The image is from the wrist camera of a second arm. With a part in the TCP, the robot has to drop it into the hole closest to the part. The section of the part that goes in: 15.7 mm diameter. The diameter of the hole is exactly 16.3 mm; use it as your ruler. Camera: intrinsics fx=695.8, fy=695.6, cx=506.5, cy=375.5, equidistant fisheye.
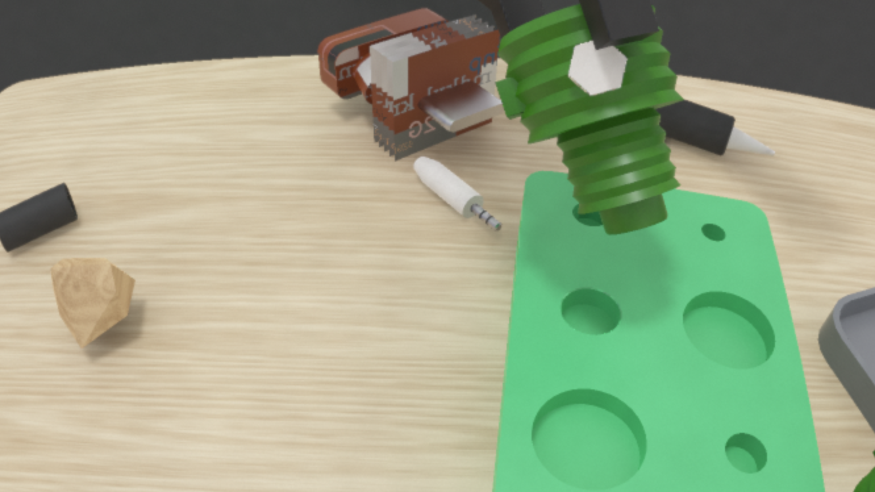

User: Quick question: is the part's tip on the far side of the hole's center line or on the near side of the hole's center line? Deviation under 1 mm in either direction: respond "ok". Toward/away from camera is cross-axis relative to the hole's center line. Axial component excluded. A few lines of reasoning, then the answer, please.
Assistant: Leading end at (637, 225), hole at (591, 310)
Gap along the axis ≈ 30.0 mm
Pushed straight in, it lands at (612, 307)
Its miss has a component of 9.1 px to the far side
Scale that way ≈ 2.73 px/mm
Offset = 9.1 / 2.73 = 3.3 mm
=> far side
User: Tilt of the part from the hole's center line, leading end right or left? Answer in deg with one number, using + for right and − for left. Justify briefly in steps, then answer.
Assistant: Leading end at (637, 225)
50 mm back along its center line: (574, 26)
If it were straight, that would be at (689, 42)
The difference has a component of 122.3 px left
At about 4.69 px/mm, that's 122.3 / 4.69 = 26.1 mm
Its top leans asin(26.1 / 50) = 31° that way, so its leading end points right
=> 31
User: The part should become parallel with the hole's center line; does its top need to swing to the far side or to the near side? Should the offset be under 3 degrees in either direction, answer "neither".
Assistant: near side
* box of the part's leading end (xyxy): [607, 217, 667, 235]
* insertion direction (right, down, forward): [-0.08, 0.57, 0.81]
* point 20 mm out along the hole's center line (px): (605, 258)
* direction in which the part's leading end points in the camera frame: [0.30, 0.91, 0.27]
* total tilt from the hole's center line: 44 degrees
